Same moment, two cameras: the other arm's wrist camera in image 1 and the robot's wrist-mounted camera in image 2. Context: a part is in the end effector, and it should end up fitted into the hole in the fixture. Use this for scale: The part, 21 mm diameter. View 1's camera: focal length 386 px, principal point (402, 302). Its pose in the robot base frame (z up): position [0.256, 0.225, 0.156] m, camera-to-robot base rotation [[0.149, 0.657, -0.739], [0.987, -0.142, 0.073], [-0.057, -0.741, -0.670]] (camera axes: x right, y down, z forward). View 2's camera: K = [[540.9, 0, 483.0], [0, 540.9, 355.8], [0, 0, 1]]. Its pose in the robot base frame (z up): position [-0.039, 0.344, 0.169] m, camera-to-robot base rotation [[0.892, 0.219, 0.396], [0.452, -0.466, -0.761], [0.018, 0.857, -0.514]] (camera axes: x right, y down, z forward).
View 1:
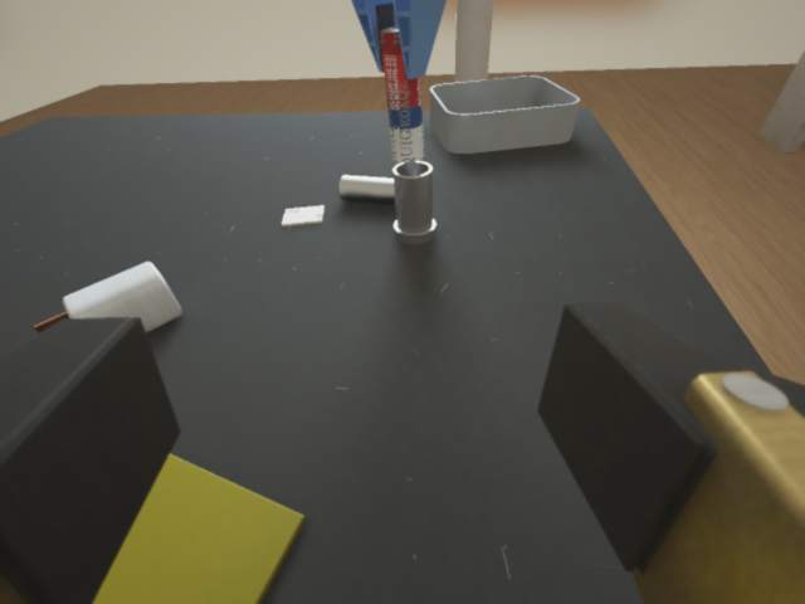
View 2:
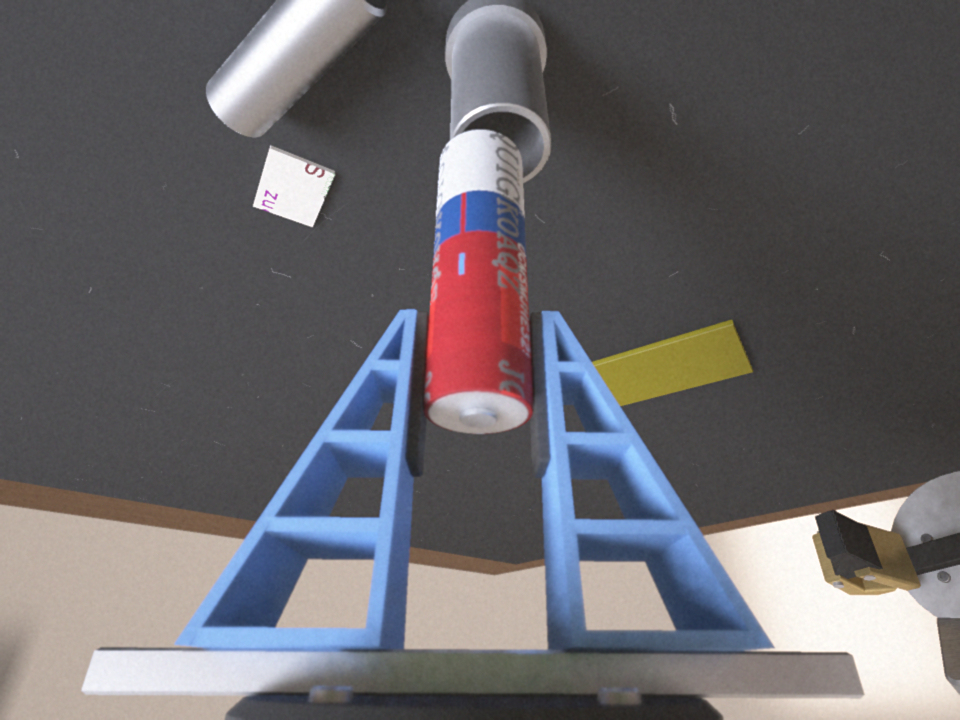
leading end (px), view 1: (408, 156)
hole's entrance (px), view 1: (412, 168)
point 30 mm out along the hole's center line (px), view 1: (410, 121)
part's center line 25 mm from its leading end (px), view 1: (405, 116)
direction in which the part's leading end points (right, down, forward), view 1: [0.08, 0.75, 0.66]
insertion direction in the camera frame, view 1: [0.06, 0.74, 0.67]
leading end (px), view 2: (481, 164)
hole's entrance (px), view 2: (500, 150)
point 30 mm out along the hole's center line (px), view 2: (505, 234)
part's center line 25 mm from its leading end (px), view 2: (480, 237)
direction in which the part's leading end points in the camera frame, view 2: [0.00, -0.86, 0.50]
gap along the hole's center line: 6.3 mm
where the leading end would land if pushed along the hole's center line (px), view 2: (480, 148)
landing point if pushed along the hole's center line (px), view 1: (408, 166)

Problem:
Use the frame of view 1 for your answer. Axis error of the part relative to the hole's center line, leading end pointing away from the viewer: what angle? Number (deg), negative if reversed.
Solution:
-1

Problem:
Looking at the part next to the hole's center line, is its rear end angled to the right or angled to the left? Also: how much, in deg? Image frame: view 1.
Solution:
left, 1°

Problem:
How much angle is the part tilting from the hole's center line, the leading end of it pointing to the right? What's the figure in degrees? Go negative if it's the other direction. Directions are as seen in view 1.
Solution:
1

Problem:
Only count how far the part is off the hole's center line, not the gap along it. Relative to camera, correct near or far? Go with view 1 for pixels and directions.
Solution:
Near

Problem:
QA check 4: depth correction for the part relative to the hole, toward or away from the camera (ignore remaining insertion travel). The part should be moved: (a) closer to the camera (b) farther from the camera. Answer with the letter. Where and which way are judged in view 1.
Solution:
a

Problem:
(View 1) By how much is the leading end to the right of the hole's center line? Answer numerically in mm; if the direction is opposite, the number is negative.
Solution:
-2.4

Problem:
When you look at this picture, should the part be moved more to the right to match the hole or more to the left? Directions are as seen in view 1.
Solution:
right
